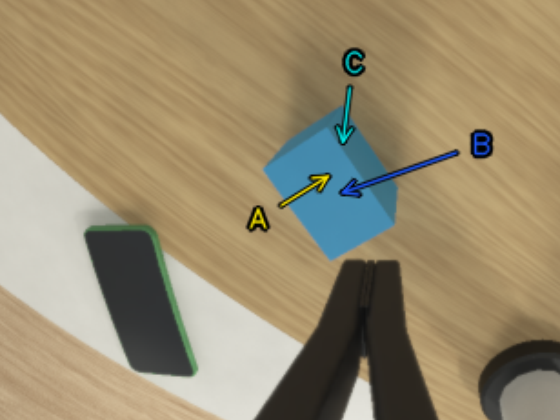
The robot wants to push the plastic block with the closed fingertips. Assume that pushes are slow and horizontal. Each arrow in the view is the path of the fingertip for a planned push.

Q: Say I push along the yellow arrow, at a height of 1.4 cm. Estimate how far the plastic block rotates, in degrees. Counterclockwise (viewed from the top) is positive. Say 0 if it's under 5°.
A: 0
